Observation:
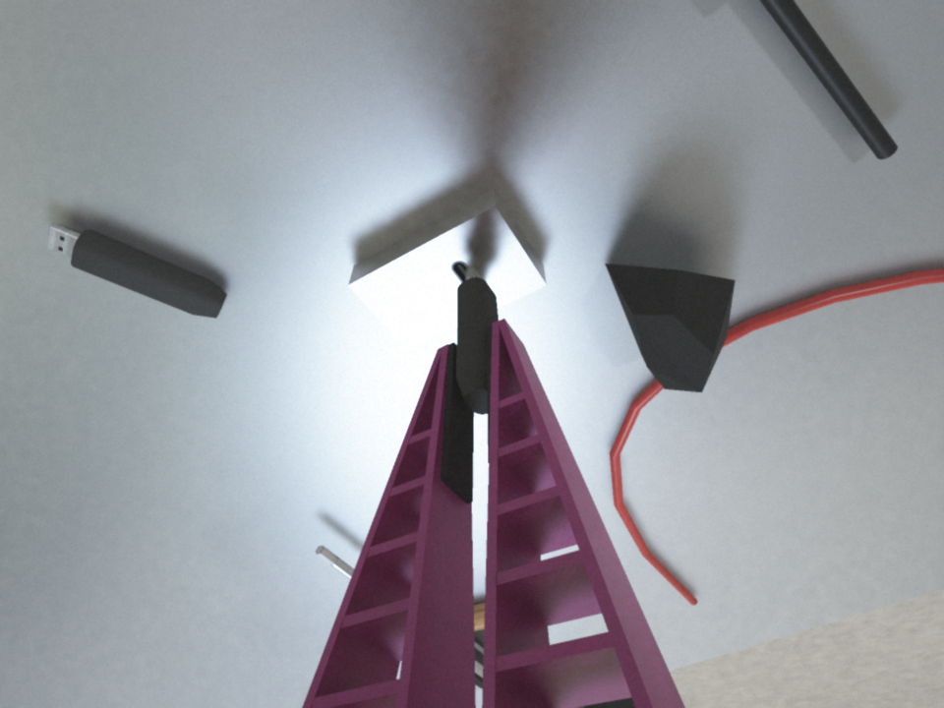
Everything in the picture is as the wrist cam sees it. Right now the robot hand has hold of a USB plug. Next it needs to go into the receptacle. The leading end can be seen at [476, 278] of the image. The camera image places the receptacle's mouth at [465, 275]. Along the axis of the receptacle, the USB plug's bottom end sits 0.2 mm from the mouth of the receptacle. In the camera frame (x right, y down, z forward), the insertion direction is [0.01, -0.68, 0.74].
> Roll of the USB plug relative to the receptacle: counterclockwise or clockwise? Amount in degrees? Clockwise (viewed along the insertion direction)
0 deg
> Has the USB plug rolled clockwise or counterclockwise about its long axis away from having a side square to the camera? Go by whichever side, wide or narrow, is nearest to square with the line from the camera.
Counterclockwise
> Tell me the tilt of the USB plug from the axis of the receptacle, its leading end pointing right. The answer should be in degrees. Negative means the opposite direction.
-2
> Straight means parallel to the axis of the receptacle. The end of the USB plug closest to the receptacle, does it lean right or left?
It leans left.
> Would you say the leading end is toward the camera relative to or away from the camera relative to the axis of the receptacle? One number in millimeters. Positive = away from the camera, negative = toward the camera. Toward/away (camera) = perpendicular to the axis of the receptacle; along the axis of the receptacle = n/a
0.5
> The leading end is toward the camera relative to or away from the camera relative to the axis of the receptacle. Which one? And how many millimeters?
Away, 0.5 mm
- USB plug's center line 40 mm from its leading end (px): [480, 386]
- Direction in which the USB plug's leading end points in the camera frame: [-0.02, -0.67, 0.74]
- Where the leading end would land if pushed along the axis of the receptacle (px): [476, 277]
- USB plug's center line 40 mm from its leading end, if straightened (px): [475, 388]
